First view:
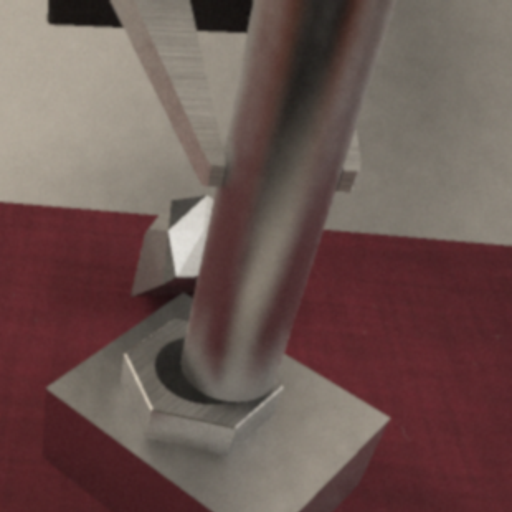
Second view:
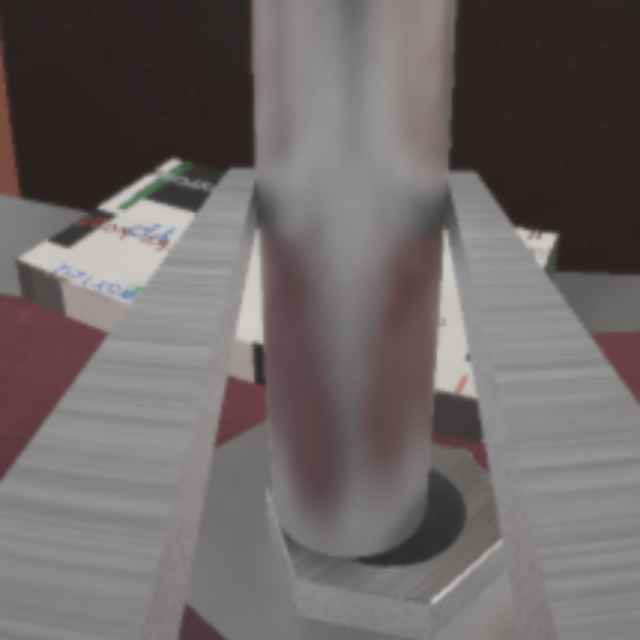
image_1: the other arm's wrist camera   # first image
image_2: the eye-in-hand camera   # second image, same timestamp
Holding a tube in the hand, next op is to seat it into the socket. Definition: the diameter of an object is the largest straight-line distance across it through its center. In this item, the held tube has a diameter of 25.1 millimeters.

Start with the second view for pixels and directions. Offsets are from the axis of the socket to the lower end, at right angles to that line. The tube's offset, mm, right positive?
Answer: -6.4 mm

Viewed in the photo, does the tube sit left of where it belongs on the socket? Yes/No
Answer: Yes

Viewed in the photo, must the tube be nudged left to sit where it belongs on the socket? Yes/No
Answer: No
